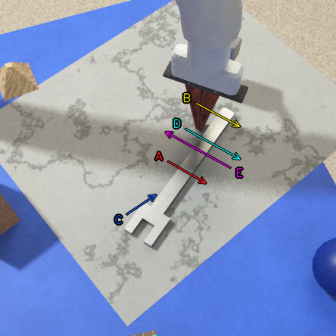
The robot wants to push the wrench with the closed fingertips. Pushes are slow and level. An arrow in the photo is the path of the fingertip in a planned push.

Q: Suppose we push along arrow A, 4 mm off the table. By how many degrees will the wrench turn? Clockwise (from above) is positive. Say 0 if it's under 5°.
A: 22
